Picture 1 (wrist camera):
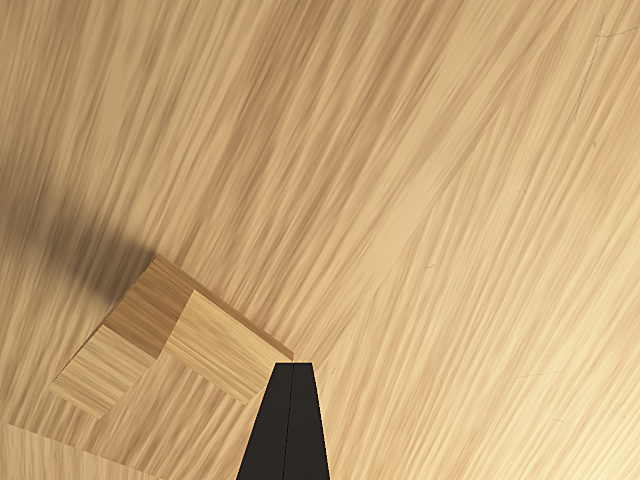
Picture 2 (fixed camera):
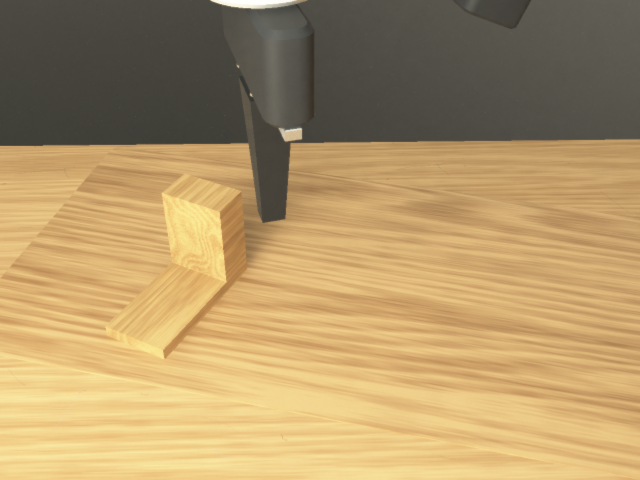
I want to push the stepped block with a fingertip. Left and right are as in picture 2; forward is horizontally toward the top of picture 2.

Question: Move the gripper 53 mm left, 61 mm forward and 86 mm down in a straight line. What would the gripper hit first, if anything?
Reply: The stepped block
